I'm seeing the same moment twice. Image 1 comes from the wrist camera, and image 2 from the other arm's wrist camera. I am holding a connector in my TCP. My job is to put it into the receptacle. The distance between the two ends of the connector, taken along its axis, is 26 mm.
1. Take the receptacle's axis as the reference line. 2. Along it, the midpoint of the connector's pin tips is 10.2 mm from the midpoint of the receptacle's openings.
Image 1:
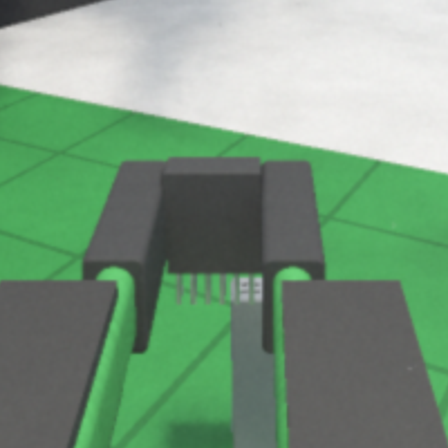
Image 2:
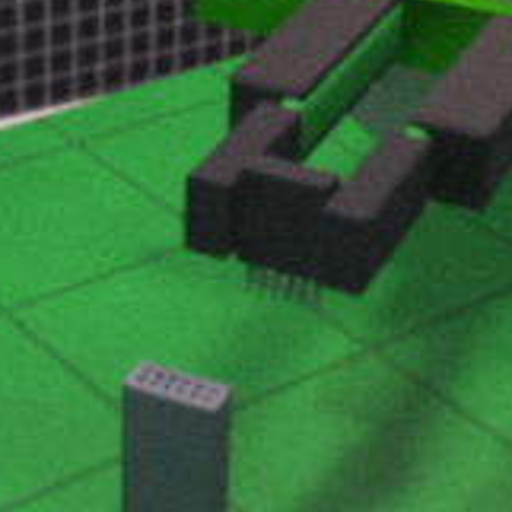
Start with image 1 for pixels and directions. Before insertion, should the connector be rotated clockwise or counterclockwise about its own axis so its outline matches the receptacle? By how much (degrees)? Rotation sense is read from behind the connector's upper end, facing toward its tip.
0°

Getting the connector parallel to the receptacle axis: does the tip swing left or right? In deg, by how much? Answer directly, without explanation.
0°

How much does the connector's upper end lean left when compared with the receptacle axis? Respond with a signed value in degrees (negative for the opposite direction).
0

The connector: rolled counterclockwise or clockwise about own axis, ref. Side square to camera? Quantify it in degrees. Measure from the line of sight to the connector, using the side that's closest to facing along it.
Clockwise, 4°

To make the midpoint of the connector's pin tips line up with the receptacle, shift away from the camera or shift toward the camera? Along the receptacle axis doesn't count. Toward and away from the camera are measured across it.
Away

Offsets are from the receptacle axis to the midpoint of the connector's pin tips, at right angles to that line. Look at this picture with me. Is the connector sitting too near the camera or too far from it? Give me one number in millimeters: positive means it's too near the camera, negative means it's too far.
+19.5 mm

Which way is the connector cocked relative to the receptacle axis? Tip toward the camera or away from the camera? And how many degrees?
0°

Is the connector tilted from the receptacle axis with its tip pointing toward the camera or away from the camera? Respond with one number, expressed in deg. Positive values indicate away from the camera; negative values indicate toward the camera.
0
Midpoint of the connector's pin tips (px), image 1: [215, 299]
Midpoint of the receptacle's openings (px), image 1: [275, 287]
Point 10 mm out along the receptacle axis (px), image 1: [275, 242]
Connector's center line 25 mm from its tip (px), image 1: [213, 168]
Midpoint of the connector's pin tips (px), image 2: [282, 296]
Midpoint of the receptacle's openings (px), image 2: [177, 384]
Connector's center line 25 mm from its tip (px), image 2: [289, 173]
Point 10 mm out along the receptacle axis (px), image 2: [178, 336]
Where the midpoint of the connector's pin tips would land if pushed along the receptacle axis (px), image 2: [279, 344]
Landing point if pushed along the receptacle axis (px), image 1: [216, 349]
